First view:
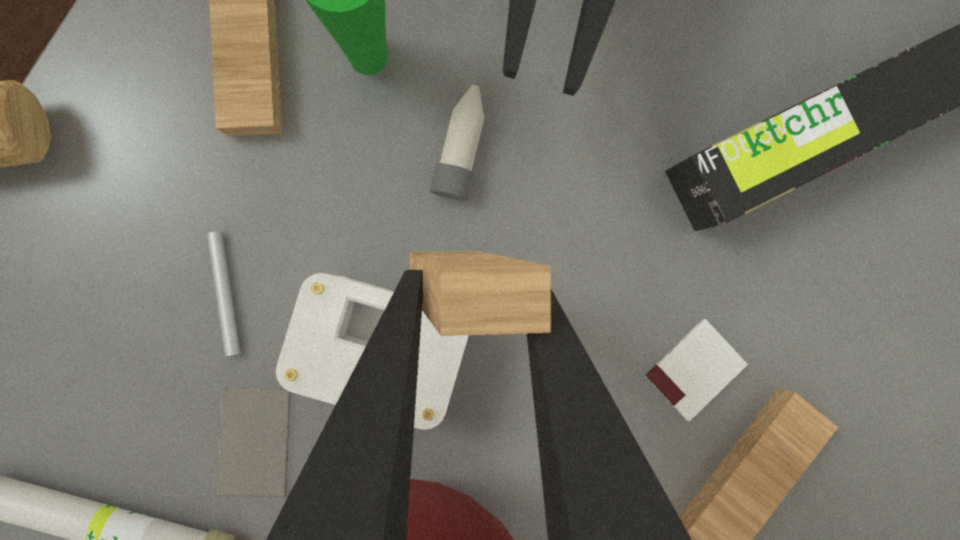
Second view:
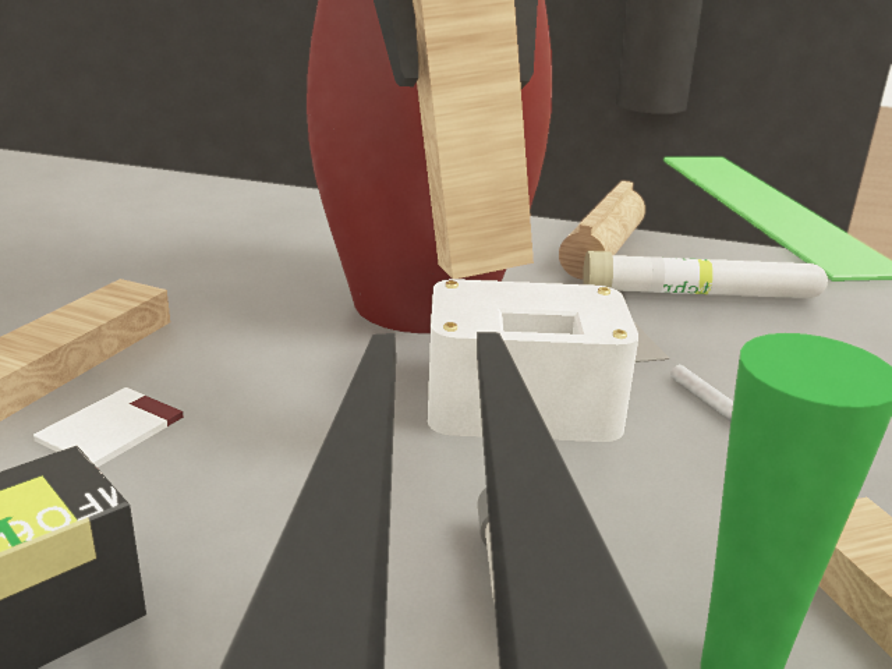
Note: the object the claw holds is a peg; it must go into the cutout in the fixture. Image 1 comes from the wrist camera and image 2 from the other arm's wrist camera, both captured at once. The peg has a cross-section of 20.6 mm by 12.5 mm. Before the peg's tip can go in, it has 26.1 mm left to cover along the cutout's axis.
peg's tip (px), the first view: (444, 272)
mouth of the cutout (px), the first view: (373, 328)
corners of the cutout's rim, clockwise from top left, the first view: (348, 299), (410, 317), (398, 356), (336, 338)
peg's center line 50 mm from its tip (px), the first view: (472, 287)
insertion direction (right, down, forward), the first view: [-0.04, 0.03, 1.00]
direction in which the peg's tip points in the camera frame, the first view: [-0.17, -0.06, 0.98]
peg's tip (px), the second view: (485, 263)
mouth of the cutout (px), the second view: (540, 321)
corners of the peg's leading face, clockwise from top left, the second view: (438, 264), (515, 249), (533, 263), (453, 279)
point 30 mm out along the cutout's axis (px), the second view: (550, 220)
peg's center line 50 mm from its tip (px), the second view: (464, 53)
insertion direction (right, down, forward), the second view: [-0.04, 0.89, 0.45]
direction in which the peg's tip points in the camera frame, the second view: [0.11, 0.91, 0.39]
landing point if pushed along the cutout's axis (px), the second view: (479, 357)
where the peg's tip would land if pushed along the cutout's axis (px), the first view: (445, 275)

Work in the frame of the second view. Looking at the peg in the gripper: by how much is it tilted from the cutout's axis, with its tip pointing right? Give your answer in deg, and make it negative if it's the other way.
9

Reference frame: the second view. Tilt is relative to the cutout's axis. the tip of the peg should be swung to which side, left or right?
left

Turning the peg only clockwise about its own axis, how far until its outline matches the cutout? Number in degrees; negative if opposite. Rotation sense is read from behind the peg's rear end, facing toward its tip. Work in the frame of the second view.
17

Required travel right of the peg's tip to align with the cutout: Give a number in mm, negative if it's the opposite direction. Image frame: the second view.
15.7

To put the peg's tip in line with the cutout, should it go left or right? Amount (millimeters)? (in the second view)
right, 15.7 mm

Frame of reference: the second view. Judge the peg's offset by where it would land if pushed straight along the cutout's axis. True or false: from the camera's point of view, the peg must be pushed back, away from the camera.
True

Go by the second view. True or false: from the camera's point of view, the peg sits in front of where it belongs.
True

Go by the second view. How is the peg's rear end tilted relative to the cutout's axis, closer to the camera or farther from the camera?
farther

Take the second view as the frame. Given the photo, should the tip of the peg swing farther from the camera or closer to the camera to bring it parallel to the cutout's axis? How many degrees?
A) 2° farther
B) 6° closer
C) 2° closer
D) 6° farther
A
